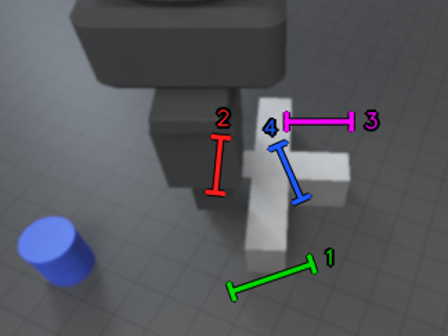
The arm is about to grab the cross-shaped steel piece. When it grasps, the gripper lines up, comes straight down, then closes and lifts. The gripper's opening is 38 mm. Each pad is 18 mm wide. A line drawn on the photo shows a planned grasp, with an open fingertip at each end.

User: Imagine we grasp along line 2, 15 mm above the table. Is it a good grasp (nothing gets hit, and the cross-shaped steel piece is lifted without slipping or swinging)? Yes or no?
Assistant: Yes
